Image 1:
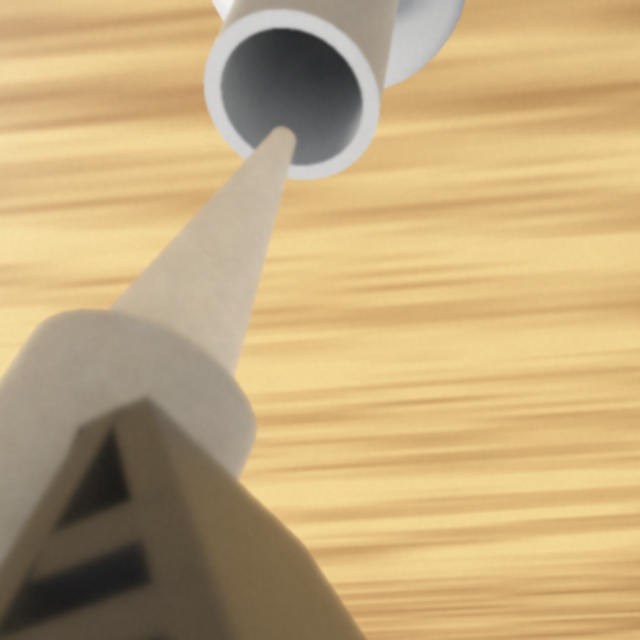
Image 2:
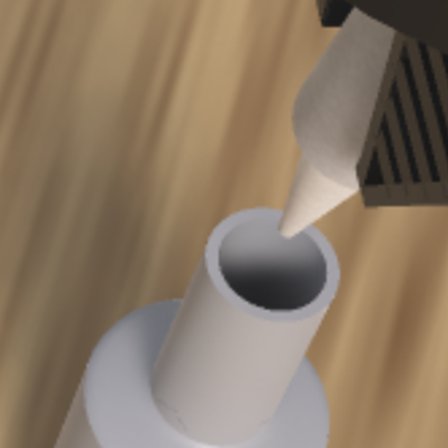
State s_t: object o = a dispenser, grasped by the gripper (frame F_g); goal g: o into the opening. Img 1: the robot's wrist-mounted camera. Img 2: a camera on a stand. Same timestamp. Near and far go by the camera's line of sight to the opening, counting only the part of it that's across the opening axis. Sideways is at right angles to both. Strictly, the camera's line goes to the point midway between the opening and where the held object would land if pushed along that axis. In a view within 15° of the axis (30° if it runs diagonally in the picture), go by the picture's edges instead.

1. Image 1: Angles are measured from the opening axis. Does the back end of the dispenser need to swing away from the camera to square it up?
No
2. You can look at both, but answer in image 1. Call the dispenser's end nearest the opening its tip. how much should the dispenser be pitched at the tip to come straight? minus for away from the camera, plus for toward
-8°
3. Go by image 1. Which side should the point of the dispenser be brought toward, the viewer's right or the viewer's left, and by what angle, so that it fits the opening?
The viewer's left, 7°
